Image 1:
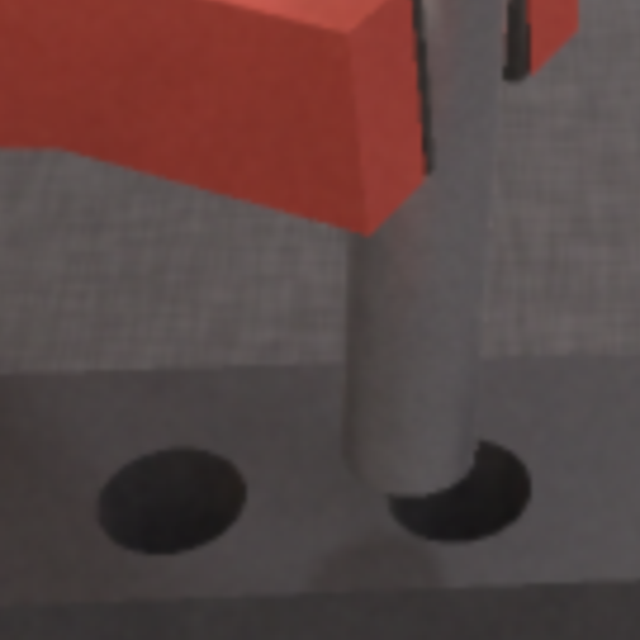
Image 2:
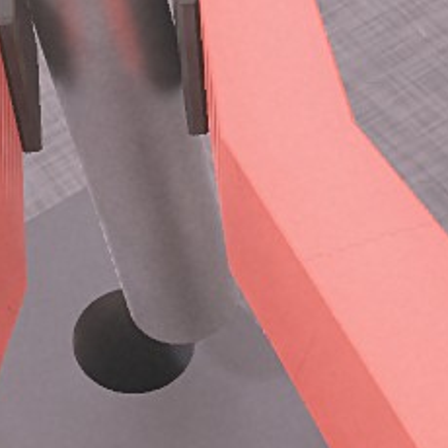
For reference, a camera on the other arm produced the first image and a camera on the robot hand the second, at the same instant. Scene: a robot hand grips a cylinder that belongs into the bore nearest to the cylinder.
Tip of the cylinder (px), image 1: (408, 451)
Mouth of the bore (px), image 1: (458, 489)
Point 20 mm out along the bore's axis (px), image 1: (447, 348)
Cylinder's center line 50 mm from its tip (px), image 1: (430, 5)
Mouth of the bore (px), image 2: (133, 339)
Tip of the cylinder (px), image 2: (183, 296)
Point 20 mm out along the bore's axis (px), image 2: (122, 246)
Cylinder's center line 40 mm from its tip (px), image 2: (117, 68)
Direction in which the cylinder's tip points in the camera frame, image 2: [0.27, 0.70, 0.66]
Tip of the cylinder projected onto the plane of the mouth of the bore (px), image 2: (186, 344)
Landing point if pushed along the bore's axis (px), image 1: (415, 524)

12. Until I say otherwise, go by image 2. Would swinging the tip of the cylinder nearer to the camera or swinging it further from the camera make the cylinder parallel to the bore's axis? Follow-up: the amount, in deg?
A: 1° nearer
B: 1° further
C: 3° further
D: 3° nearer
C

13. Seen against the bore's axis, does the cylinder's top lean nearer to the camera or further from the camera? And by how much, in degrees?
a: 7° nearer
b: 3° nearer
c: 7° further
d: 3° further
d

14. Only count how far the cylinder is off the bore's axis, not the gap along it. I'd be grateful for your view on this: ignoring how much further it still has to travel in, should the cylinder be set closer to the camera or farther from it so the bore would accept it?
farther

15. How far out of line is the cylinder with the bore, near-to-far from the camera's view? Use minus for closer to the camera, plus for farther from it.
-1.2 mm

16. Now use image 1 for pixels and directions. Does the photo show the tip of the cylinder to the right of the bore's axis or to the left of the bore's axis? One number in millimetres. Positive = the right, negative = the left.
-4.8
